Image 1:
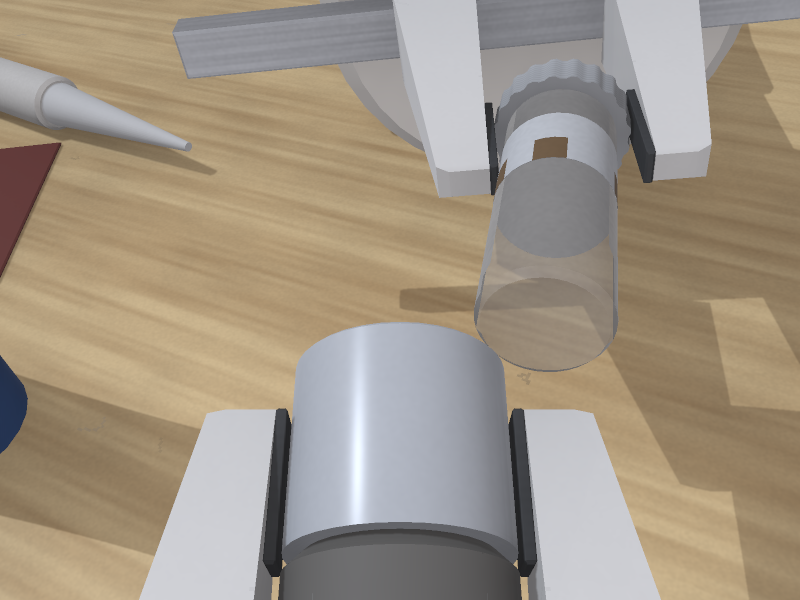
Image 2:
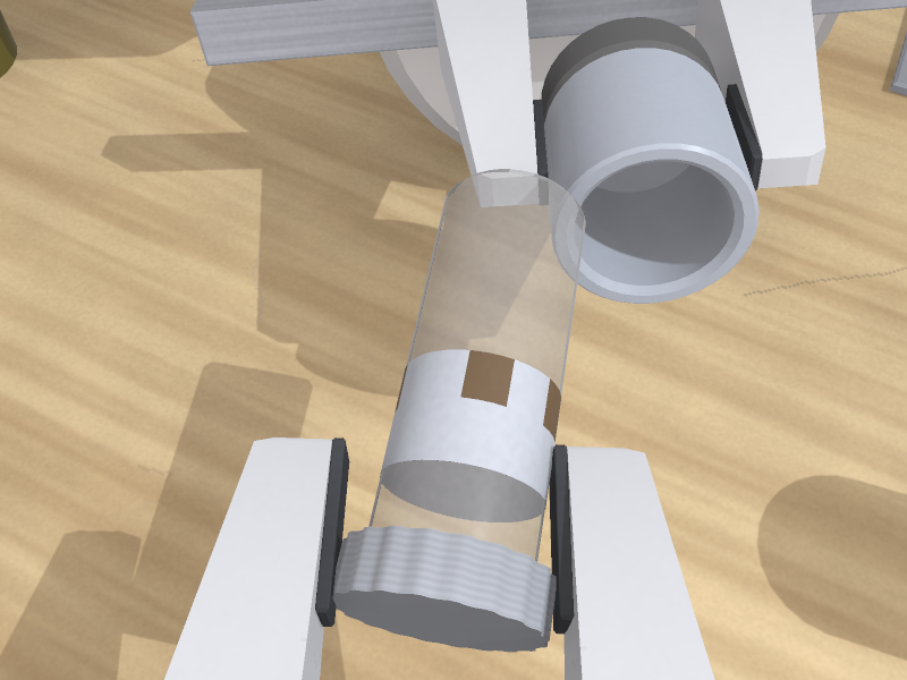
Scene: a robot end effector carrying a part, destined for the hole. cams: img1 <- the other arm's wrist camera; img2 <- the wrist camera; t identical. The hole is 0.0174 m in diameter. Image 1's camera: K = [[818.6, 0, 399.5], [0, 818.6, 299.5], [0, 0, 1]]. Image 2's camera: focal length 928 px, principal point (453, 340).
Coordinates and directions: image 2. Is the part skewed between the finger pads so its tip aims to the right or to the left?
right
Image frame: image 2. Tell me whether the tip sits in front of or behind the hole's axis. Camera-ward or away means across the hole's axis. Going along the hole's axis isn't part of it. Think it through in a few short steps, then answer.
Image 2: tip at (515, 210), hole at (654, 232)
Image 1: tip at (543, 327), hole at (399, 373)
Let g be the gap along the axis, d the offset away from image 2's camera, and s the offset to the right in image 2
s ≈ -14.2 mm
In image 2 it looks -5.3 mm out along the axis: 0.65 g + 0.76 d + 0.08 s = -5.3
In image 1 it looks 4.8 mm out along the axis: 0.89 g - 0.46 d + 0.04 s = 4.8
Solving: g = 2.2 mm, d = -7.4 mm
So: in front
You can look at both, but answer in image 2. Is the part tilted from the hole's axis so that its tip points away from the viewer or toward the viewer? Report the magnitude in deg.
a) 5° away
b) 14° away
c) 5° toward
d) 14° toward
d
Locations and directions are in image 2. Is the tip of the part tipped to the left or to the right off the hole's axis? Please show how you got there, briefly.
Tip at (515, 210)
30 mm back along its center line: (464, 479)
If it were straight, that would be at (524, 437)
The difference has a component of 73.6 px to the left
At about 11.6 px/mm, that's 73.6 / 11.6 = 6.3 mm
Its tail end leans asin(6.3 / 30) = 12° that way, so its tip points to the right
So: right
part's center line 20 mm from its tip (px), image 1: (553, 214)
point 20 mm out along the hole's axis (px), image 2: (681, 366)
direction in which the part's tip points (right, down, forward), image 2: [0.18, -0.87, 0.47]
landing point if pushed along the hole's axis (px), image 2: (515, 197)
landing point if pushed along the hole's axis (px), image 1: (546, 346)
